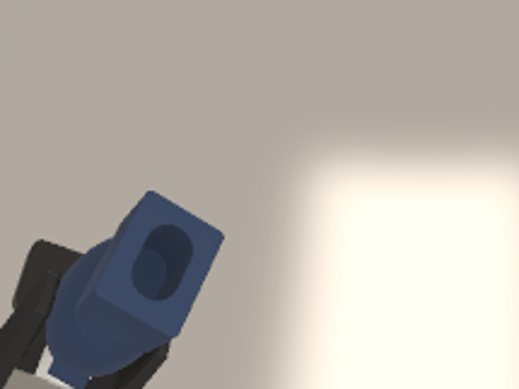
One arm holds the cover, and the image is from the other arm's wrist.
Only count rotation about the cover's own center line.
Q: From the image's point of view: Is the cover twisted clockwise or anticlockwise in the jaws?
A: clockwise
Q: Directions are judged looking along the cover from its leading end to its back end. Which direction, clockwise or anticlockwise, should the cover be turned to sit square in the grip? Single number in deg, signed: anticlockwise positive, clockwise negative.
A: +10.4
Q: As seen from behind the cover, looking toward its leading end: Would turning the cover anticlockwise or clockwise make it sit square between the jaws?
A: clockwise
